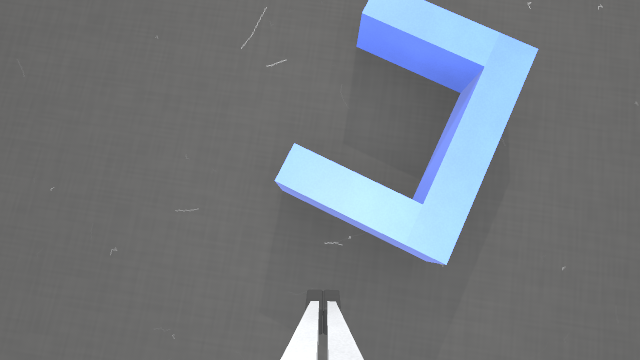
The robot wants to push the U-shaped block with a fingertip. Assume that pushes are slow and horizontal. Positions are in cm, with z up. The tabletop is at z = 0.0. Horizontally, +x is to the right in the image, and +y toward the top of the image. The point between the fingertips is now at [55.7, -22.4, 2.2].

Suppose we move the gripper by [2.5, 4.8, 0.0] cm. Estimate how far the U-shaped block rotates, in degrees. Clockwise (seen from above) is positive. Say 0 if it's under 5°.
0

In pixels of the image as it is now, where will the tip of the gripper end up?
[375, 197]

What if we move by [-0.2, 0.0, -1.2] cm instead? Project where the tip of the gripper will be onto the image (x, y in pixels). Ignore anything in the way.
[319, 297]
